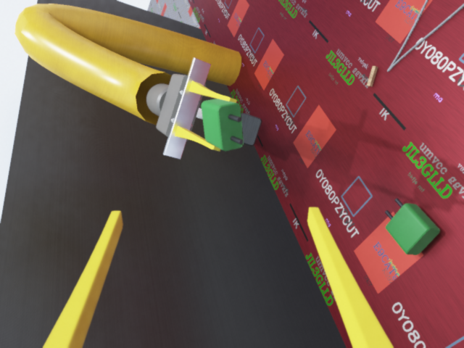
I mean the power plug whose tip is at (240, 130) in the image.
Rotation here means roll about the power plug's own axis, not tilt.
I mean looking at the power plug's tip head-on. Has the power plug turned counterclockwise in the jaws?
Yes

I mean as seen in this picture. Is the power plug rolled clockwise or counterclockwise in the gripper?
Counterclockwise

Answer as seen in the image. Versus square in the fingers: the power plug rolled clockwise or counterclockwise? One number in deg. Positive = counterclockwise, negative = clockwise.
26.8

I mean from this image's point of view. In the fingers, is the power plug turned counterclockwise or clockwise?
Counterclockwise
